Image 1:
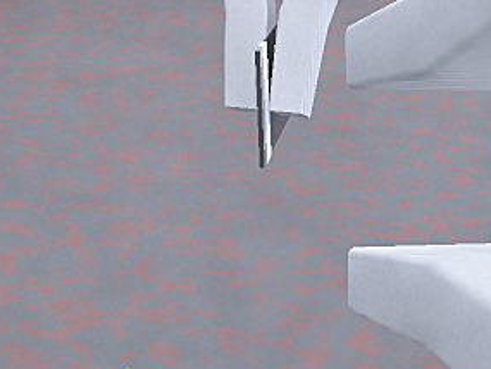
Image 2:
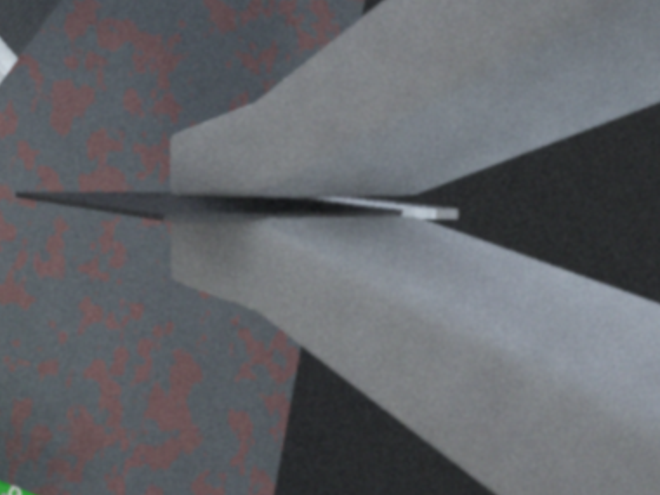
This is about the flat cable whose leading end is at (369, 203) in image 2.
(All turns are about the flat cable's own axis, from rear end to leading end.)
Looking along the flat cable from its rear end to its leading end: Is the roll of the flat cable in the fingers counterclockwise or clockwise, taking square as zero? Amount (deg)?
6° clockwise
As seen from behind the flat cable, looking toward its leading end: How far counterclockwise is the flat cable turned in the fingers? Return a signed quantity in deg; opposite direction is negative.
-6
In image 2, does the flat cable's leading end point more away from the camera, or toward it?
away
